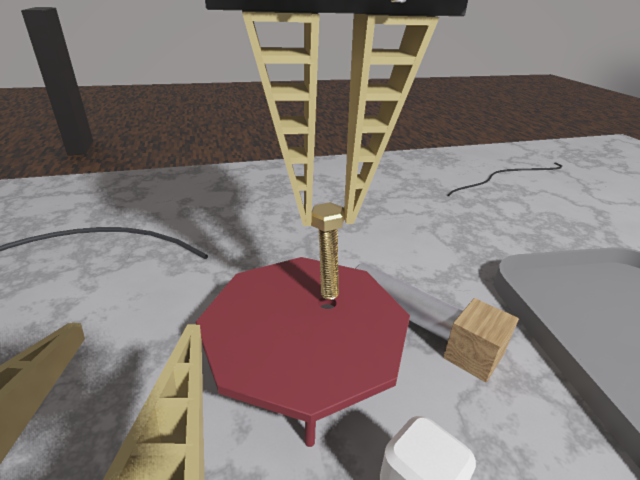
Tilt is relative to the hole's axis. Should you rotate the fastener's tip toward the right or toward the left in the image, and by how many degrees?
Toward the left, 4°
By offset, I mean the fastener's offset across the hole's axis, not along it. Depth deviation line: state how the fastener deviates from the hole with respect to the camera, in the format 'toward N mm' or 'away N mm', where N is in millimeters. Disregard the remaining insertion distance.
away 1.7 mm
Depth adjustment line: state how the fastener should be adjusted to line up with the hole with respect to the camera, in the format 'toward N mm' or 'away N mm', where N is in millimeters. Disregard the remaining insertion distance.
toward 1.7 mm
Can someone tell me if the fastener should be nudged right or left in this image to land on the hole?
It should be nudged left.
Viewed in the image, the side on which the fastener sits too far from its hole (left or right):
Right
